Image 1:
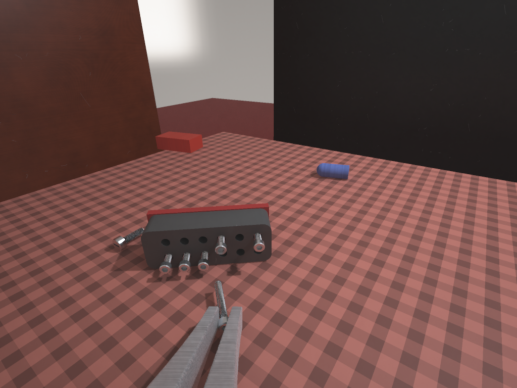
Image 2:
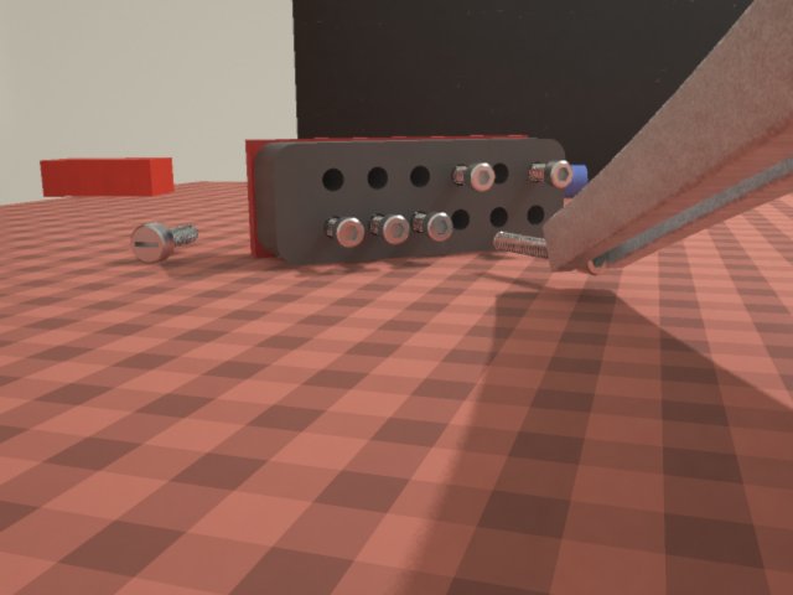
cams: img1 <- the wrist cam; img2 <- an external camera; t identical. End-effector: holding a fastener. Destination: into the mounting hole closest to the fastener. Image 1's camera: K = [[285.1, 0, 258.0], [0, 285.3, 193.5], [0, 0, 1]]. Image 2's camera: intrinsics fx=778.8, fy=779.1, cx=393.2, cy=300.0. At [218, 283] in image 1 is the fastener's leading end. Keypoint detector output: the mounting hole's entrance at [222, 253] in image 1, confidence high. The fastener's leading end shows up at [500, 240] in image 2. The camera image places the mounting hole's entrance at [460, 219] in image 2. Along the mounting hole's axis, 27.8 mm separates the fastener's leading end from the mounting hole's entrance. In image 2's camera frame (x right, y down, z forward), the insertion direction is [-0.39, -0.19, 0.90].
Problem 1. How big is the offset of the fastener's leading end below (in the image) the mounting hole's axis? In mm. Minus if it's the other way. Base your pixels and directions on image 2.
3.3

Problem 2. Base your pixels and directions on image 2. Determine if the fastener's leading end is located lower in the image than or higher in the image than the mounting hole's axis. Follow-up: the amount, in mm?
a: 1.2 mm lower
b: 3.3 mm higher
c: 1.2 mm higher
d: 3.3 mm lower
d

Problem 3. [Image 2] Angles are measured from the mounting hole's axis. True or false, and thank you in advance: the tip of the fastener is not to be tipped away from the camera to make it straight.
False

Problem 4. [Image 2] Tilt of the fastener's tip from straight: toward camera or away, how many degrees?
Toward, 9°
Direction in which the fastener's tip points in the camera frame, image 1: [-0.24, -0.43, 0.87]

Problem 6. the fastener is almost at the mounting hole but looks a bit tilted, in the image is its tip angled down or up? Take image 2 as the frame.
its tip is angled down.

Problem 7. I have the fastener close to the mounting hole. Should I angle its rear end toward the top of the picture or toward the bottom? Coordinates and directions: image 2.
Bottom
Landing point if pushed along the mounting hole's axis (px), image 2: [452, 229]
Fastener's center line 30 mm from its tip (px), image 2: [582, 256]

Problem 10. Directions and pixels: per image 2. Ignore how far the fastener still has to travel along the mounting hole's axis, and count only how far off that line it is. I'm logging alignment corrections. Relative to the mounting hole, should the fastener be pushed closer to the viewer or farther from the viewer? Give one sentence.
It should be pushed farther from the viewer.

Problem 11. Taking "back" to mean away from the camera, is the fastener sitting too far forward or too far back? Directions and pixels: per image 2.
too far forward
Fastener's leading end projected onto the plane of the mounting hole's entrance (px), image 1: [219, 256]

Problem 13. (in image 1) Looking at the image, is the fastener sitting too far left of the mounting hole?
Yes

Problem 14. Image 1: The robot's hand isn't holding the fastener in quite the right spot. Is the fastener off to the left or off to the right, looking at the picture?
It's off to the left.
